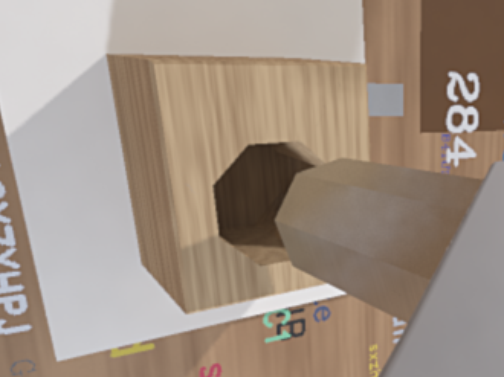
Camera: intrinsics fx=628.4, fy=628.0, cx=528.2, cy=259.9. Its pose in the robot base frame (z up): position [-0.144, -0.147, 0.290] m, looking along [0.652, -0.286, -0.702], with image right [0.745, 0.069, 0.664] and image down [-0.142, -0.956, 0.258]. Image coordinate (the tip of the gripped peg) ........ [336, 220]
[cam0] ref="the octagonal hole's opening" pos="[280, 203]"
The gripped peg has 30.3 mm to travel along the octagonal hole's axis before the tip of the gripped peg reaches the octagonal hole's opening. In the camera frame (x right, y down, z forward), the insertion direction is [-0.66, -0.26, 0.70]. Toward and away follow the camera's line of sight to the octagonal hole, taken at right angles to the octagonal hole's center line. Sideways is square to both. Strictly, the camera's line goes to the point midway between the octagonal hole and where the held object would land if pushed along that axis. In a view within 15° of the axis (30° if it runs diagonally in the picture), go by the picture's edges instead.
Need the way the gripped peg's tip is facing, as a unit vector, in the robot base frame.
[0.01, -0.07, -1.00]

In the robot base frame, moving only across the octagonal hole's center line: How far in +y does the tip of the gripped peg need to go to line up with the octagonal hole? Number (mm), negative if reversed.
0

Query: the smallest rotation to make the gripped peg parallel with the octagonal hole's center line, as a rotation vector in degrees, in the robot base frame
[4, 0, 0]

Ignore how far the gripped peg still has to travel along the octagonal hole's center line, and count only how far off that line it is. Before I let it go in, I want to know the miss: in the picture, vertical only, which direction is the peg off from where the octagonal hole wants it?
Up

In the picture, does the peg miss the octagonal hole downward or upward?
It misses upward in the picture.

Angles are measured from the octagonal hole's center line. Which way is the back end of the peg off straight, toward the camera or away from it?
Toward the camera, by 2°.

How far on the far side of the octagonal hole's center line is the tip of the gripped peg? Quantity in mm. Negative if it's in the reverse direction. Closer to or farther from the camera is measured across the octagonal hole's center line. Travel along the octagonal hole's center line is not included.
6

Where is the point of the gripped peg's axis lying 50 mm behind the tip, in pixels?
[419, 247]

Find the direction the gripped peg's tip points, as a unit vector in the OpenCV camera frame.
[-0.66, -0.19, 0.72]

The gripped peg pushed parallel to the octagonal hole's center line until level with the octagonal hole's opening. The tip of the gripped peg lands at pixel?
[298, 202]

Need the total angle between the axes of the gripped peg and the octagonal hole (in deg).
4°
